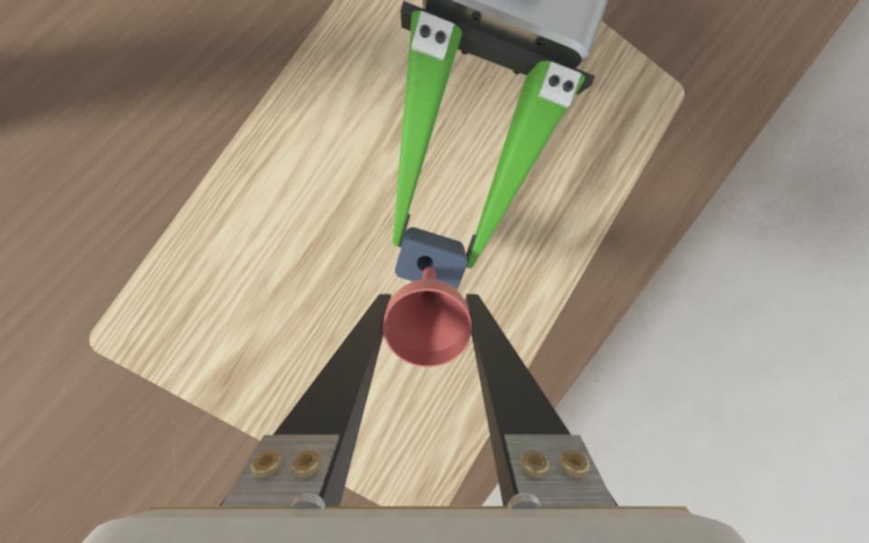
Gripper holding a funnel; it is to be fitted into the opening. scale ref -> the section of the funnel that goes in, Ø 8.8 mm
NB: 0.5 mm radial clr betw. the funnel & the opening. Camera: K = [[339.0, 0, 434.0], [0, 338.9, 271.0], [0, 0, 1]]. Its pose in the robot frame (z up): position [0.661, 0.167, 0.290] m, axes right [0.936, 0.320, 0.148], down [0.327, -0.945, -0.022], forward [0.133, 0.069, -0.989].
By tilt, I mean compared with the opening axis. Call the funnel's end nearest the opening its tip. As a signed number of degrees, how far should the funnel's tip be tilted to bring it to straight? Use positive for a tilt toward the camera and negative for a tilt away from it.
+2.6°

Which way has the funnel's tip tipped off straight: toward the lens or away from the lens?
Away from the lens, by 2.6°.

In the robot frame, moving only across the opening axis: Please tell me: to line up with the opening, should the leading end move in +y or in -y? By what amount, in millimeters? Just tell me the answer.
+y, 4 mm

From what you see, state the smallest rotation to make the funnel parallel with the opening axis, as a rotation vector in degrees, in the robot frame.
[2, 1, 0]

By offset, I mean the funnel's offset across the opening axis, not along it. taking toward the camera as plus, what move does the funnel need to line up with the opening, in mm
+6 mm

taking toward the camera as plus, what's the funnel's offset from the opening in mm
-6 mm

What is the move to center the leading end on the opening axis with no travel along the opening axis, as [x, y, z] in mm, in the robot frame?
[-4.5, 4.1, 1.9]

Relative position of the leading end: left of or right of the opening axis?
Right

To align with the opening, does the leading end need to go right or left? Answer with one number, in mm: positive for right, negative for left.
-3
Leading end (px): (429, 272)
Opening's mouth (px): (425, 263)
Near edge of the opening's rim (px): (425, 255)
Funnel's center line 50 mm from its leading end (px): (428, 311)
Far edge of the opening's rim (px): (424, 271)
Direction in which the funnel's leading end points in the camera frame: [0.00, -0.34, 0.94]
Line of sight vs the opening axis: 21.1 degrees
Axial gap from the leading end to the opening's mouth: 0 mm
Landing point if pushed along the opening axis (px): (429, 272)
